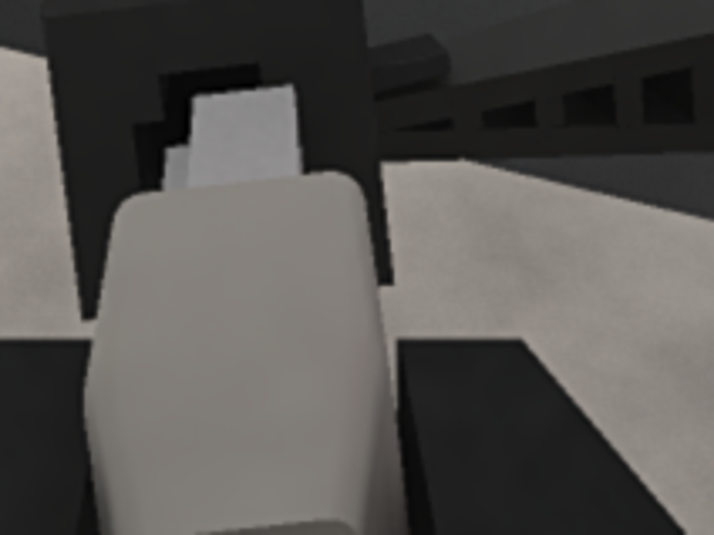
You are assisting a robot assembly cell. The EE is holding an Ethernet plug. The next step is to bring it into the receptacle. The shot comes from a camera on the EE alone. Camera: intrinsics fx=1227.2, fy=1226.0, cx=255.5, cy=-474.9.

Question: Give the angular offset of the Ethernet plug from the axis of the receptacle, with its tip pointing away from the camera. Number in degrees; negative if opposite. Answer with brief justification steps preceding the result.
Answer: If it were straight, the Ethernet plug would be seen about 32° from end-on
It's seen about 32° from end-on
Its tail end leans 32 - 32 = 0°
=> 0
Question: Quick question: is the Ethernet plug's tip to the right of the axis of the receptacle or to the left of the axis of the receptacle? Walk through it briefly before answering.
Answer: Tip at (253, 172), receptacle at (219, 152)
Gap along the axis ≈ 2.3 mm
Pushed straight in, it lands at (253, 152)
Its miss has a component of 34.6 px to the right
Scale that way ≈ 14.51 px/mm
Offset = 34.6 / 14.51 = 2.4 mm
=> right
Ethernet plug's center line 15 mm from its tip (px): (254, 335)
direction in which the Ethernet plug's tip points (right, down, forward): [-0.01, -0.07, 1.00]
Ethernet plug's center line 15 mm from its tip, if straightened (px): (255, 335)
